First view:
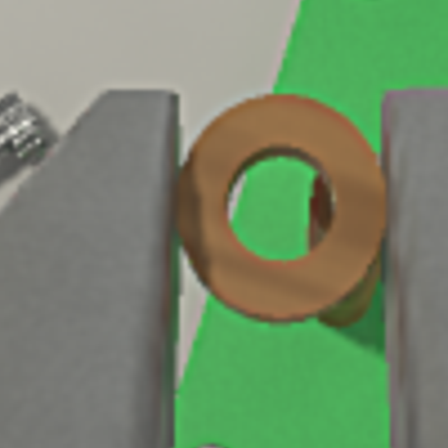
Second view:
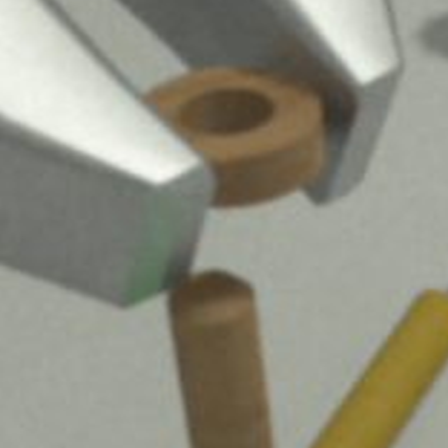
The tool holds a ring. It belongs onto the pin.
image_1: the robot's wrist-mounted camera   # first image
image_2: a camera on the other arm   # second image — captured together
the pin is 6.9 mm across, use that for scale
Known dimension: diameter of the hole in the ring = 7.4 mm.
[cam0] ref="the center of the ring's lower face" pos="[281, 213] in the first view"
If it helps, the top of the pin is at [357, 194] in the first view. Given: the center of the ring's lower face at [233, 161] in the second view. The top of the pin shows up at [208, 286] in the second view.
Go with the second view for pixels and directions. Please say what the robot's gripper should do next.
Move the ring 3.2 mm left and 5.3 mm toward the camera. Then slide it straight on.
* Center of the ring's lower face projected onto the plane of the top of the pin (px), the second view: [244, 244]
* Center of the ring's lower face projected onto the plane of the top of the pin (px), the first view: [281, 230]

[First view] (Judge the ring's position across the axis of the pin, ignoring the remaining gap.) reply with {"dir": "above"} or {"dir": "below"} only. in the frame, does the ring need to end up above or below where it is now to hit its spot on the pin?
{"dir": "above"}

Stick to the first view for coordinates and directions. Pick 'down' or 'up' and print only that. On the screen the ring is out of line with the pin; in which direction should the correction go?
up
